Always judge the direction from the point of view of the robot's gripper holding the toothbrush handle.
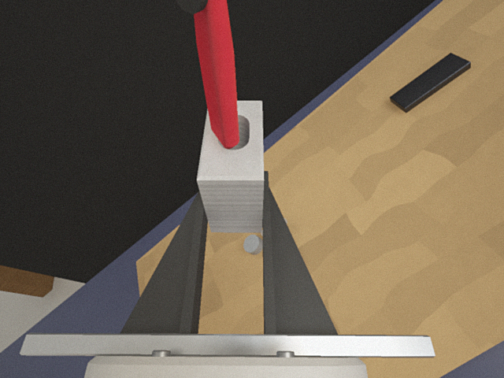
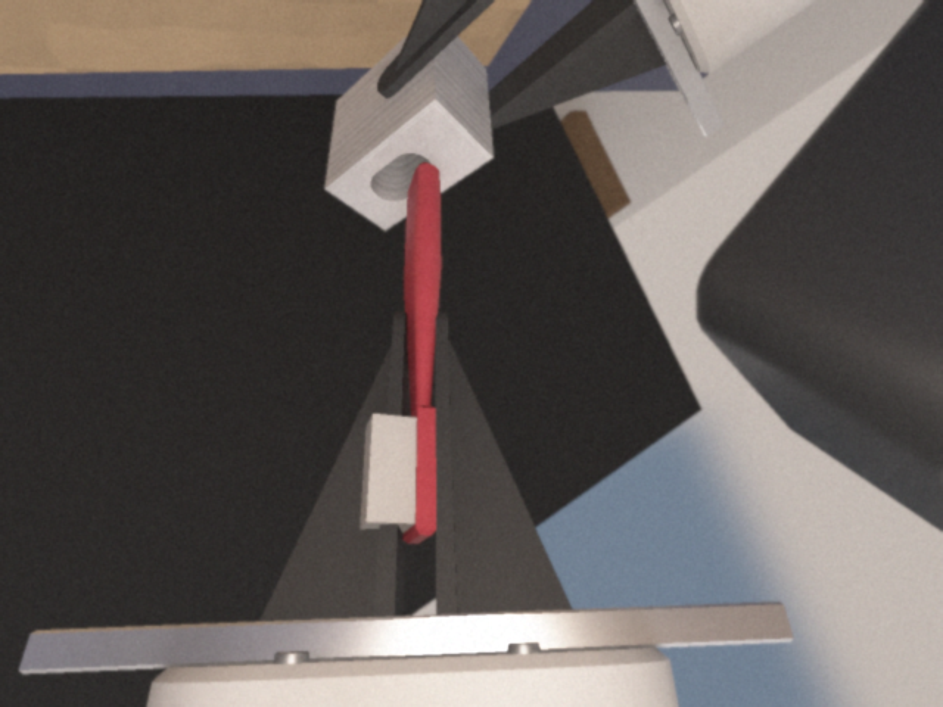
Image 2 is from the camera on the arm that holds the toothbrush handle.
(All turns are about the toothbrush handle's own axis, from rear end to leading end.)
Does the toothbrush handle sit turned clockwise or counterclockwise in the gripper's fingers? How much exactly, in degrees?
20° clockwise
